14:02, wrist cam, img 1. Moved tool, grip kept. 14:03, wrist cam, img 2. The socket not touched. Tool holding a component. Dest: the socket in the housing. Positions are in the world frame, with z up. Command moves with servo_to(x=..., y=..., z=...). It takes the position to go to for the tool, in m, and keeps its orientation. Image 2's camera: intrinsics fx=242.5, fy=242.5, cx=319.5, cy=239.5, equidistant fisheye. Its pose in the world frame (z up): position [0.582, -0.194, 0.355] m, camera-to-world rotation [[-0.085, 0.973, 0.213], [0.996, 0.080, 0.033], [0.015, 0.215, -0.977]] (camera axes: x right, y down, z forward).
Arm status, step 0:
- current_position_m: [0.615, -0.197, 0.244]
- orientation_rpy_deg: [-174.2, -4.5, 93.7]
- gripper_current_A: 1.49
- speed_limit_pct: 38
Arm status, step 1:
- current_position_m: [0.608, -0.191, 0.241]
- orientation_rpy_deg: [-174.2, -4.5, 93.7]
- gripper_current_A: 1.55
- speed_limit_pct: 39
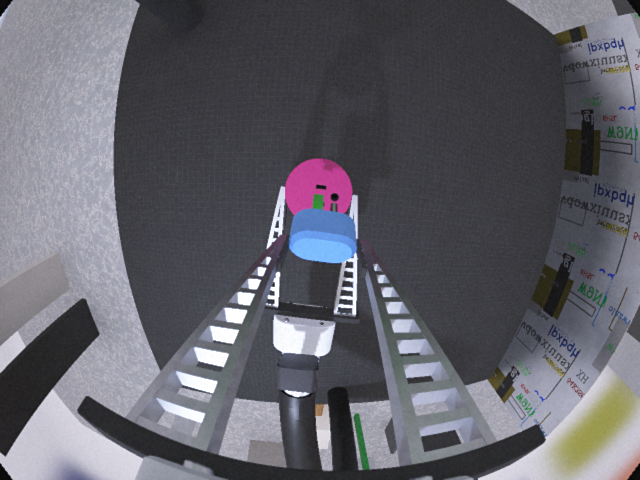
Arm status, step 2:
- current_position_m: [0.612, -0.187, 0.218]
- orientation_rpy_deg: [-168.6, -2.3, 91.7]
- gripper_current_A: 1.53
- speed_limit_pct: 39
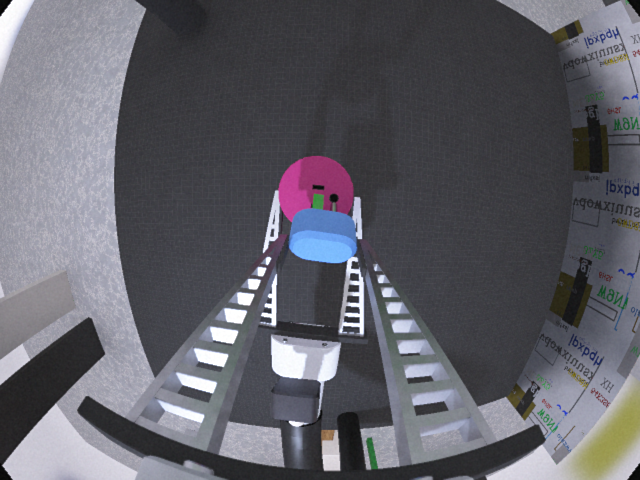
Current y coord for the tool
-0.187 m
